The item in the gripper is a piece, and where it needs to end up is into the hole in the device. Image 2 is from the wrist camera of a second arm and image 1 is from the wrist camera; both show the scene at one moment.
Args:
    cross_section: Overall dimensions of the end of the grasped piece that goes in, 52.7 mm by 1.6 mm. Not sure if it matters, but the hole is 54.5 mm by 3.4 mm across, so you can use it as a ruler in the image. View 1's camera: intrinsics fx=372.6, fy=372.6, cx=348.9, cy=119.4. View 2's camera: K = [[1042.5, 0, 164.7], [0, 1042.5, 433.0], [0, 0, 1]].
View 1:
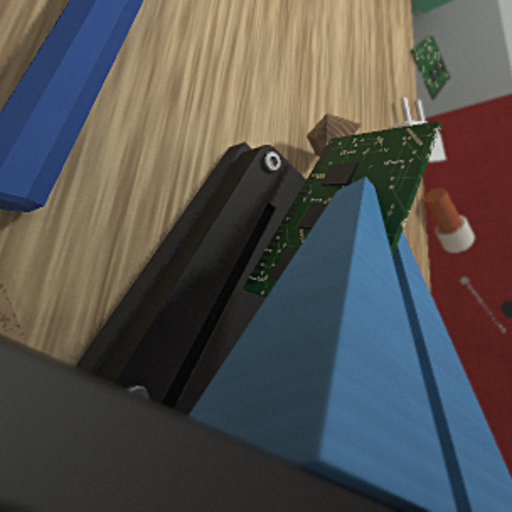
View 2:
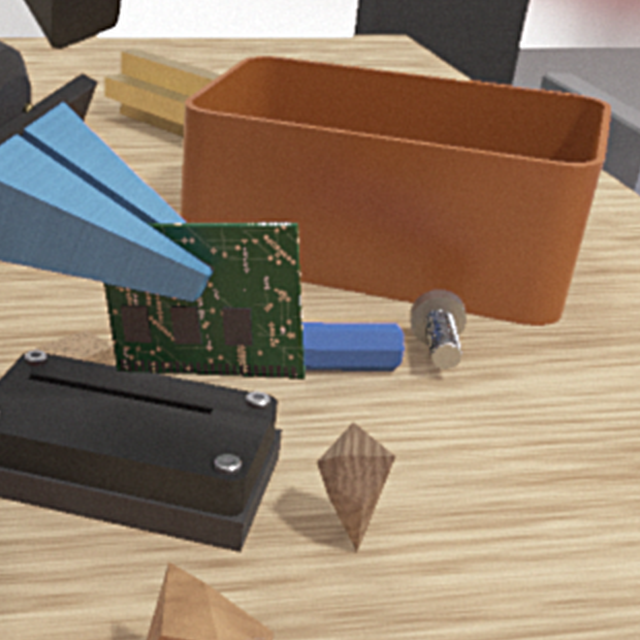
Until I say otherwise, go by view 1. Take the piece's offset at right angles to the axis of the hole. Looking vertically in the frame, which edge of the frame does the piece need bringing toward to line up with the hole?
The bottom edge
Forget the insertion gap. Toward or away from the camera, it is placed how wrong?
Too far away from the camera
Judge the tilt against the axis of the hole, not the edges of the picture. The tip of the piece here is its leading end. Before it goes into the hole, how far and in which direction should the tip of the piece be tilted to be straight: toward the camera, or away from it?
5.3° toward the camera
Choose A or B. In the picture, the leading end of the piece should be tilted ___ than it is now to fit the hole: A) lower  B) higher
A
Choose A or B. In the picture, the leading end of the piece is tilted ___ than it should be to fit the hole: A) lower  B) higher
B
